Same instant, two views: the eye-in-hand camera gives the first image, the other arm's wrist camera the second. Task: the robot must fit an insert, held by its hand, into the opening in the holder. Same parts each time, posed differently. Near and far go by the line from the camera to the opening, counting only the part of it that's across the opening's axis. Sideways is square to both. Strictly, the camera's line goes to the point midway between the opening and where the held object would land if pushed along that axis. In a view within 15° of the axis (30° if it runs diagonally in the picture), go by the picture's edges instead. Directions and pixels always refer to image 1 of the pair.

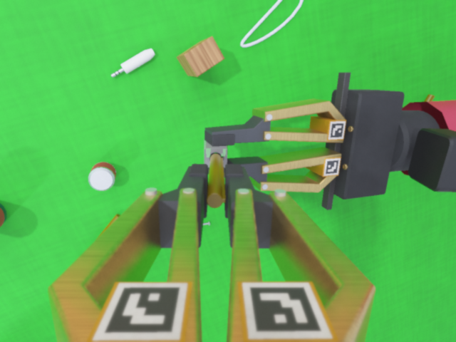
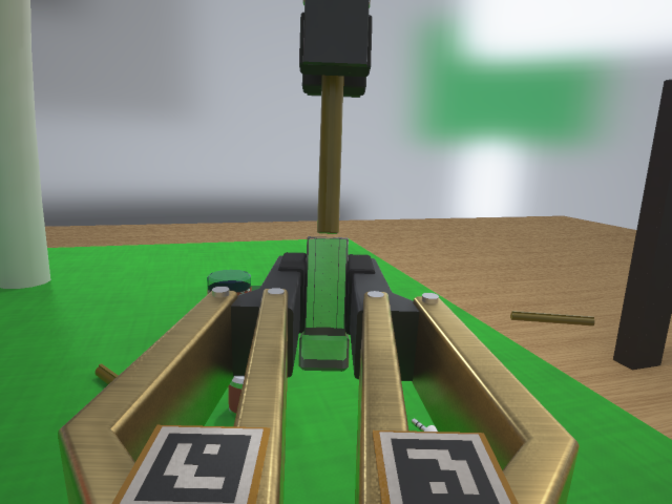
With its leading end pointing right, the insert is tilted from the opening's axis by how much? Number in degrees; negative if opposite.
0

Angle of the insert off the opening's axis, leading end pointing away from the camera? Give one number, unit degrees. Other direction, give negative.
0
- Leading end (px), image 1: [215, 158]
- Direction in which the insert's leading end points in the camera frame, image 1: [-0.03, -0.31, 0.95]

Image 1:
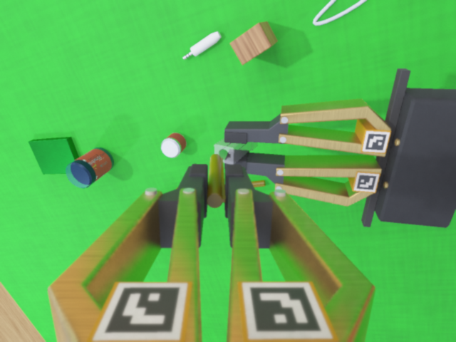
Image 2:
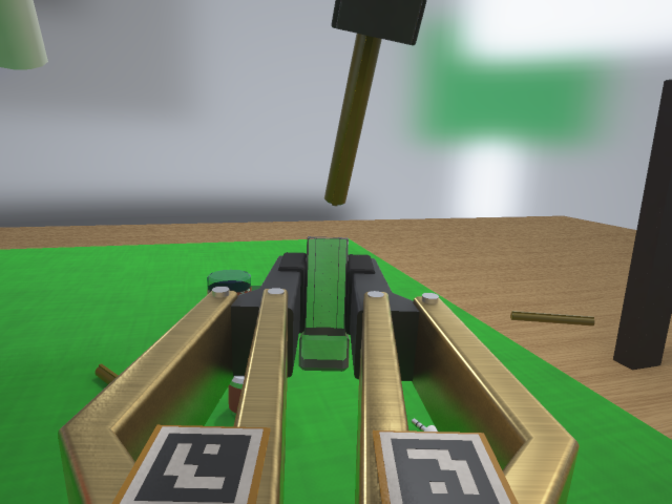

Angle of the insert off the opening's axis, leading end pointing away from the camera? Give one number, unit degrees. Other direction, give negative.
28
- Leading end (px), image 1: [215, 158]
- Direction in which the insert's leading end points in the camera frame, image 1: [-0.03, -0.31, 0.95]

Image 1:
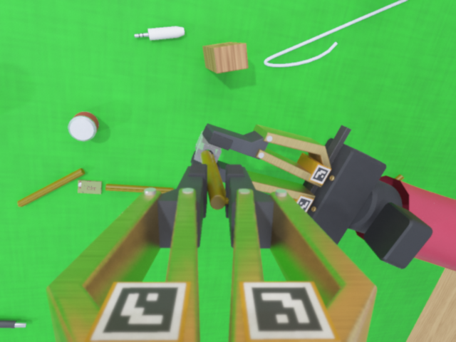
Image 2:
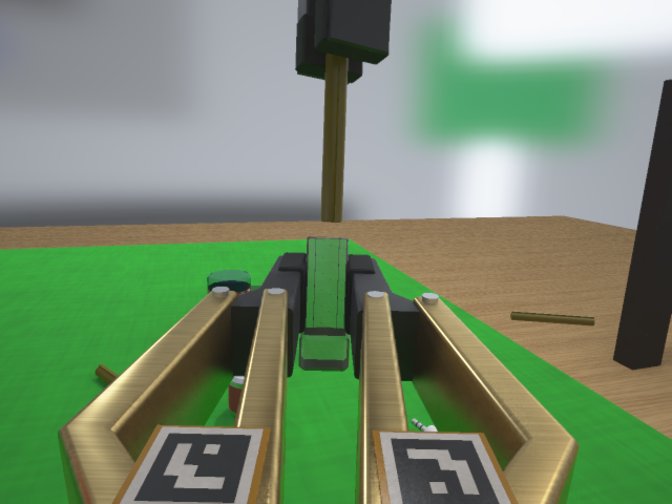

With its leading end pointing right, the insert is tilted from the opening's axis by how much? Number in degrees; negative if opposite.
-7

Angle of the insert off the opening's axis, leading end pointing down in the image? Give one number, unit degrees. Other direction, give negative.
-3
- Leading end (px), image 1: [205, 155]
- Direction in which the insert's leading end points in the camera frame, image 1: [-0.15, -0.35, 0.93]

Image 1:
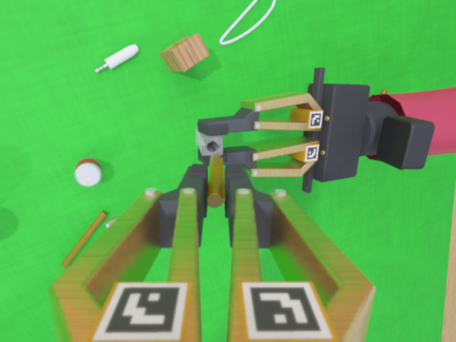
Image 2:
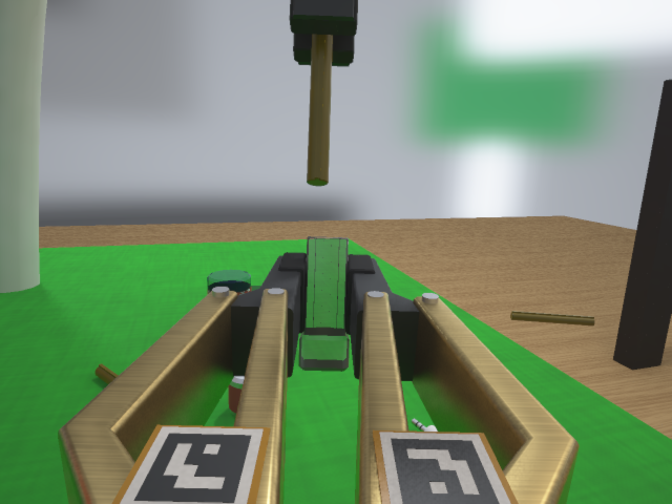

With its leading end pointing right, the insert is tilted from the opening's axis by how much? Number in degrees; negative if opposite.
7

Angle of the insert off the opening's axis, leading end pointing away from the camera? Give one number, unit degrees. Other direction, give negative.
4
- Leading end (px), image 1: [215, 158]
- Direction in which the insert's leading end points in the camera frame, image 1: [-0.03, -0.31, 0.95]
